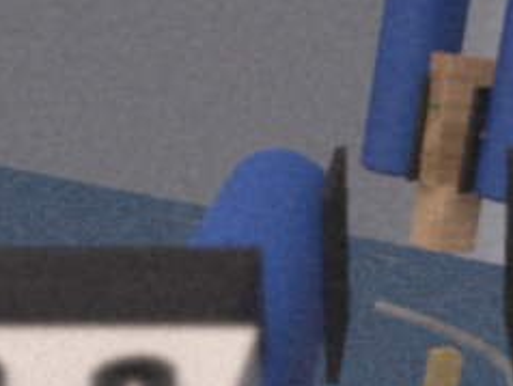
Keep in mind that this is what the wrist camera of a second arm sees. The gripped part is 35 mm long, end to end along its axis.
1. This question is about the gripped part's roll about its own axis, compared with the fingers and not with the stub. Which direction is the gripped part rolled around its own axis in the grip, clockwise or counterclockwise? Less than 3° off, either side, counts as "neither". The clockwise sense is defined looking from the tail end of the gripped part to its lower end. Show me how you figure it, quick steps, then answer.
Across its lower end, its midline runs from (421, 248) to (461, 247)
Square in the fingers, that would run from (429, 251) to (452, 244)
So it's rolled about 24° clockwise
So: clockwise
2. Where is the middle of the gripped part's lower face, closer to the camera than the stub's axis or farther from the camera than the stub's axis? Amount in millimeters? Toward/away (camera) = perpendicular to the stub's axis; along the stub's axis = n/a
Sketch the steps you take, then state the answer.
Lower end at (441, 247), stub at (446, 349)
Gap along the axis ≈ 18.2 mm
Pushed straight on, it lands at (425, 342)
Its miss has a component of 2.3 px farther from the camera
Scale that way ≈ 1.55 px/mm
Offset = 2.3 / 1.55 = 1.5 mm
So: farther, 1.5 mm
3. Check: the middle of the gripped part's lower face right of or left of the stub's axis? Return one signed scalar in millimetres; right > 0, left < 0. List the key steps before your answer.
Lower end at (441, 247), stub at (446, 349)
Gap along the axis ≈ 18.2 mm
Pushed straight on, it lands at (425, 342)
Its miss has a component of 22.0 px left
Scale that way ≈ 5.42 px/mm
Offset = 22.0 / 5.42 = 4.1 mm
So: -4.1
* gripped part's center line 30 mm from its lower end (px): (467, 83)
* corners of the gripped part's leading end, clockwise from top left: (408, 243), (447, 242), (475, 252), (435, 254)
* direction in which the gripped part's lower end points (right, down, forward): [-0.15, 0.97, 0.21]
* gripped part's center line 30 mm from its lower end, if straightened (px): (469, 83)
